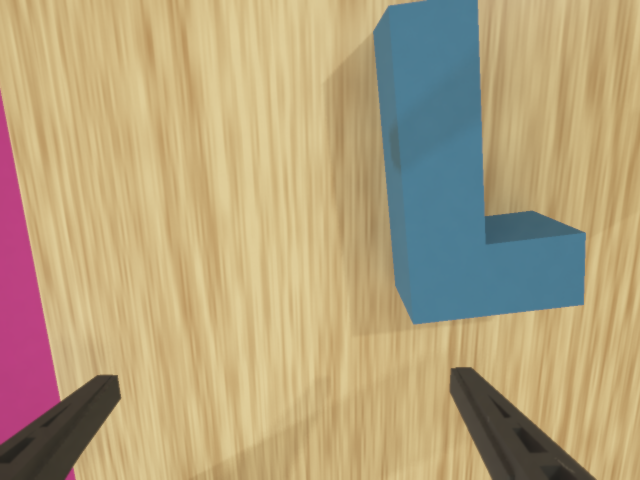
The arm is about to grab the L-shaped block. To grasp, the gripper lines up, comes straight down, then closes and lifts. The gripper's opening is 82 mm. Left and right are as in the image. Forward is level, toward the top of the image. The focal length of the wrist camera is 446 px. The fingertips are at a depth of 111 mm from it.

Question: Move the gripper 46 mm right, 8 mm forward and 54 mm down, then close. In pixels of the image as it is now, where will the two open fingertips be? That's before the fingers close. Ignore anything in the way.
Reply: [308, 279] and [535, 274]

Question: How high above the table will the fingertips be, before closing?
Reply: 12 mm

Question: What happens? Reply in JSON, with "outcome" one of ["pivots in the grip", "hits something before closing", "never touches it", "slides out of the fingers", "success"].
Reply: {"outcome": "hits something before closing"}

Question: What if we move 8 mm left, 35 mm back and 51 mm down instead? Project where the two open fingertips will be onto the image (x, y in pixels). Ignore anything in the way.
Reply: [166, 391] and [382, 386]
